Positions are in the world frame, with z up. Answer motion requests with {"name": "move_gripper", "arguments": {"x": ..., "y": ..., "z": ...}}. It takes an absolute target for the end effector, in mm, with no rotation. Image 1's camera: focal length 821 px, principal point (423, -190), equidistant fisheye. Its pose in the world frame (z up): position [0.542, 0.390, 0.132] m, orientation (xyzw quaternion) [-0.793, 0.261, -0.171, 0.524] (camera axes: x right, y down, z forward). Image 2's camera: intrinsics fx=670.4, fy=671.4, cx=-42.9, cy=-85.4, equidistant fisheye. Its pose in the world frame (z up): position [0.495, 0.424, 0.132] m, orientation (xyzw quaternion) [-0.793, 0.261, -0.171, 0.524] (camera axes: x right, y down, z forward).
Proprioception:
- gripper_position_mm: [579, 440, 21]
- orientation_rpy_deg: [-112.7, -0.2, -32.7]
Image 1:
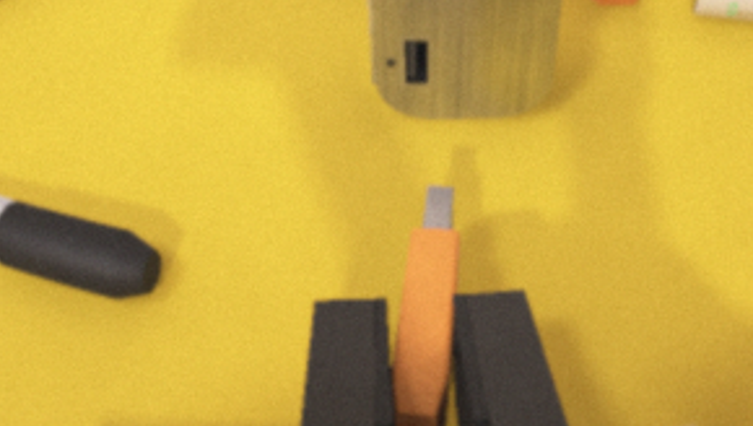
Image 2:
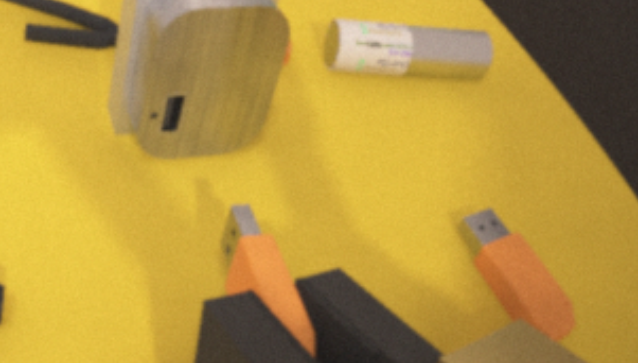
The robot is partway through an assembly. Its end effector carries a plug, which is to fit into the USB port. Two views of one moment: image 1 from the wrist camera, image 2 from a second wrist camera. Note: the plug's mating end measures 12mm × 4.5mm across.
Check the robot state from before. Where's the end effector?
[579, 440, 21]
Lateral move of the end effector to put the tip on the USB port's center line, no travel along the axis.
{"name": "move_gripper", "arguments": {"x": 575, "y": 443, "z": 21}}
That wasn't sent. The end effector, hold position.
{"name": "move_gripper", "arguments": {"x": 579, "y": 440, "z": 21}}
